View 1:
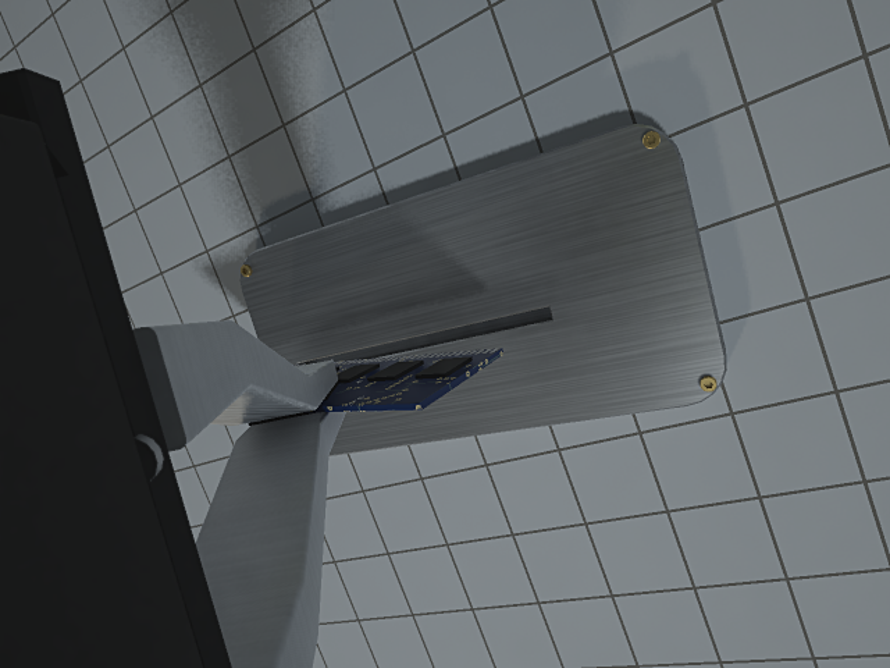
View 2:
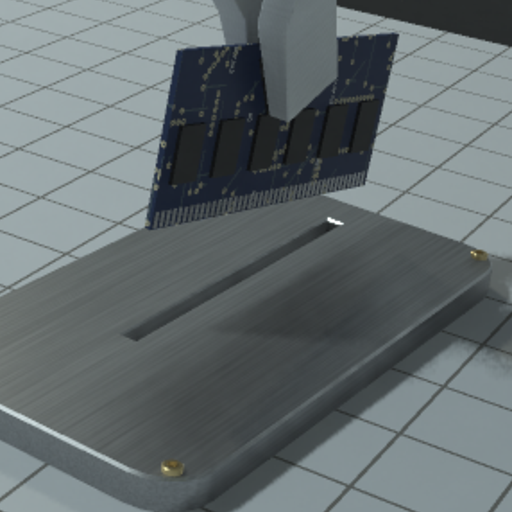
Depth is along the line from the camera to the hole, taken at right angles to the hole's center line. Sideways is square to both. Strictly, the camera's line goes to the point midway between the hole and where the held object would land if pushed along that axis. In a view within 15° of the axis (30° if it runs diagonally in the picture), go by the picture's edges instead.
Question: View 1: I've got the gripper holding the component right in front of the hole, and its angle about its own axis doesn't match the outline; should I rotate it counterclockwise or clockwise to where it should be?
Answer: Rotate it 4.7° counterclockwise.
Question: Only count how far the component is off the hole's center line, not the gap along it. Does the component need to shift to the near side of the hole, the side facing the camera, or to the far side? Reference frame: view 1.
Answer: near
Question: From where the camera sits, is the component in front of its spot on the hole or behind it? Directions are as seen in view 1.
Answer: behind
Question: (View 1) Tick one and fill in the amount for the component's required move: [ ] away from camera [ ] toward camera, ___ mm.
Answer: Toward camera, 6.1 mm
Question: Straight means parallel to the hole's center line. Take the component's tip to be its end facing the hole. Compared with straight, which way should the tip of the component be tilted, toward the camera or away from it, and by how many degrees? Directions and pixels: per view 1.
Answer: Away from the camera, 7.5°
